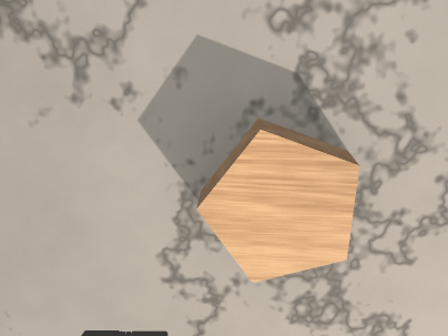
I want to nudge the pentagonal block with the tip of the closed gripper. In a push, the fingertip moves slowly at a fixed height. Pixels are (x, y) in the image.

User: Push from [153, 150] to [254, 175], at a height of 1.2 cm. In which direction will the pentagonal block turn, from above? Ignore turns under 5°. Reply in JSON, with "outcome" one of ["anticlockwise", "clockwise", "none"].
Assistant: {"outcome": "clockwise"}

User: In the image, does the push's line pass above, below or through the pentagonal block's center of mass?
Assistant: Above it

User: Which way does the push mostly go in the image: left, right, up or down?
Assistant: right
